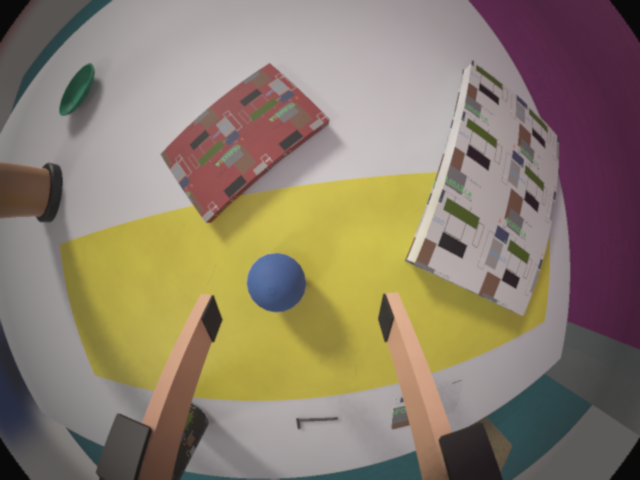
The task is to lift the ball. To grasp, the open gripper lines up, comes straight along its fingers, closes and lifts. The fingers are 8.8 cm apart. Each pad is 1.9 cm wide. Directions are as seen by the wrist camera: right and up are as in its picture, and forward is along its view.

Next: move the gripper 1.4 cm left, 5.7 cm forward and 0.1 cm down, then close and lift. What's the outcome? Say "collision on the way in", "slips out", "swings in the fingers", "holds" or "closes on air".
holds

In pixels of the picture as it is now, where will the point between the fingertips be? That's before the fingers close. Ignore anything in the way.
(286, 289)

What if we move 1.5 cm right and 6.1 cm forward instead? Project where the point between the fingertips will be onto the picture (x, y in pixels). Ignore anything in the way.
(324, 287)

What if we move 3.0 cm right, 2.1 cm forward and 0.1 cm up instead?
(349, 298)

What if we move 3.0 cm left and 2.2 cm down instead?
(245, 344)

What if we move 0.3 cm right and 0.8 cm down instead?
(303, 324)

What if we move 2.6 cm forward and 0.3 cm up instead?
(301, 293)

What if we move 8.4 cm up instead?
(297, 151)

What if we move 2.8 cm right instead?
(351, 309)

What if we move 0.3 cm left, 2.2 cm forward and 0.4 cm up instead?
(296, 293)
